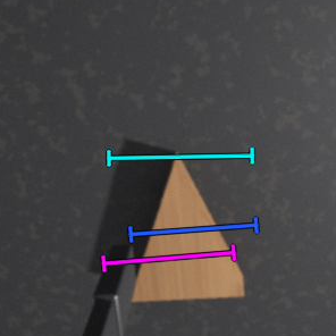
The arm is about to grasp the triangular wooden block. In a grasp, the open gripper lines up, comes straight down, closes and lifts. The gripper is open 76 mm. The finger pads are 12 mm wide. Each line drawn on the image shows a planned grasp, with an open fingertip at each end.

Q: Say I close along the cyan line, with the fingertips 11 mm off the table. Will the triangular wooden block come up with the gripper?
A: Yes
